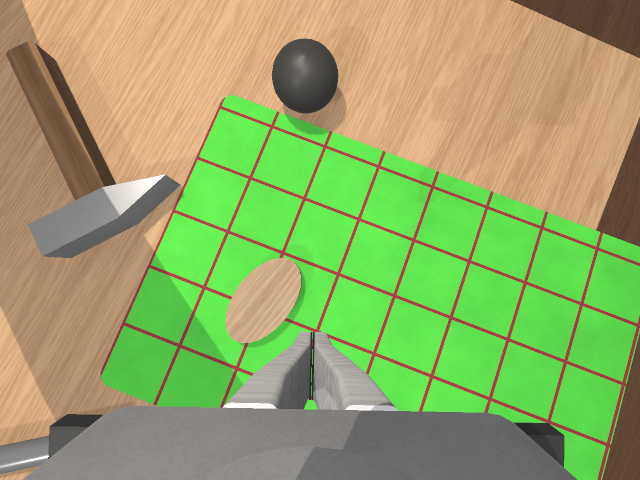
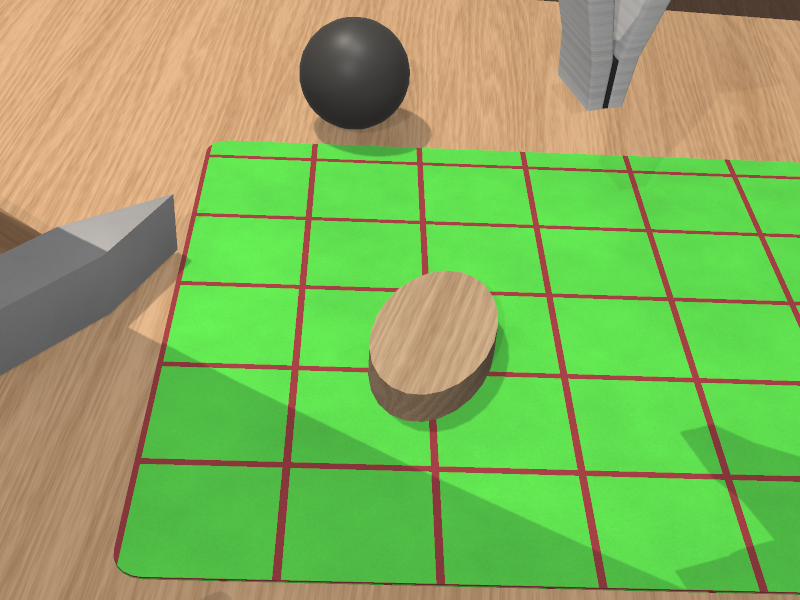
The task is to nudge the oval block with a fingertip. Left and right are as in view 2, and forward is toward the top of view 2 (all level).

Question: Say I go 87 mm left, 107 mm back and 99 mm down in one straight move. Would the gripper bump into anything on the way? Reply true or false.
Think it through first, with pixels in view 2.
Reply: Path of the gripper's tip: (589, 89) to (313, 516)
Height above the table: 121 mm to 22 mm
Nothing is in the way.
Answer: false
